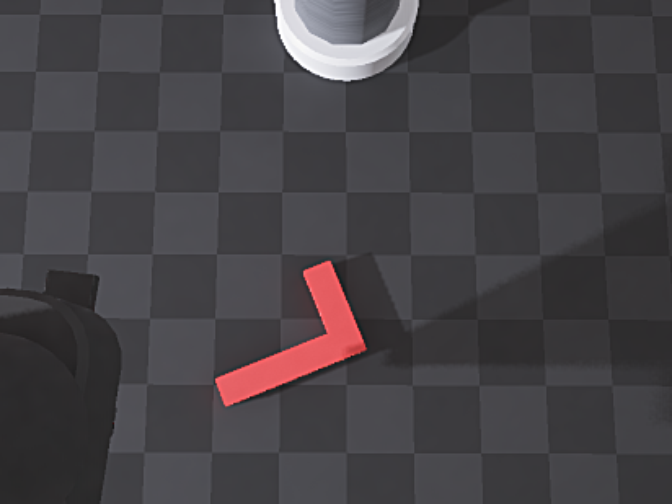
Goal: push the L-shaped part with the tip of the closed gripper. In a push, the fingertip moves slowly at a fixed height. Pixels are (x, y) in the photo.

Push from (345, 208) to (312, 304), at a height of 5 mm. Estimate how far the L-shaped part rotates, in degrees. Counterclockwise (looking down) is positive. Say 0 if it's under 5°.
0
